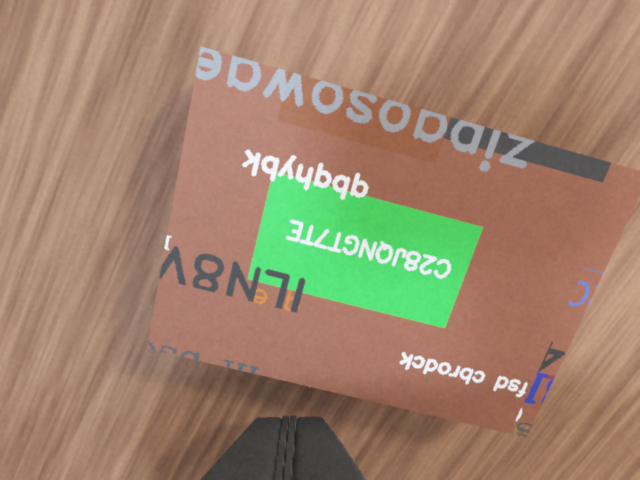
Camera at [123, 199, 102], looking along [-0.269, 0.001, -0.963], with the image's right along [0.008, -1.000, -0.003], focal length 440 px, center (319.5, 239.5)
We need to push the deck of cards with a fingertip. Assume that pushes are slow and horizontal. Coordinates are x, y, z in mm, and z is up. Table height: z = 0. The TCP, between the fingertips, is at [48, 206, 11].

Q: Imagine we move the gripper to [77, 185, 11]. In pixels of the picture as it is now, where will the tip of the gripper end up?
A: [381, 330]

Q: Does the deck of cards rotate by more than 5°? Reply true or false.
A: true

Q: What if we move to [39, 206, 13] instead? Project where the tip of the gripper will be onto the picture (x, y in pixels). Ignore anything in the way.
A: [290, 475]
